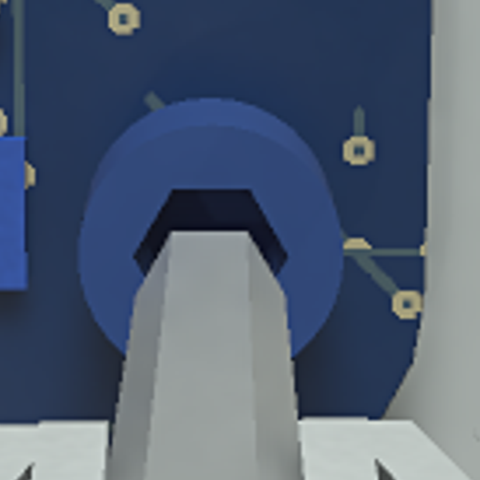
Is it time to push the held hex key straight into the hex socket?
Not yet. Shift the held hex key 0.09 cm up in the image. Then guide it straight in.
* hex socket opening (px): [210, 256]
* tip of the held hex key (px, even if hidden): [210, 292]
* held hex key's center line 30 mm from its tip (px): [205, 441]
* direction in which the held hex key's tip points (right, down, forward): [0.04, -0.23, 0.97]
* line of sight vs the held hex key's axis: 11 degrees
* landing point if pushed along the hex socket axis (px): [209, 274]
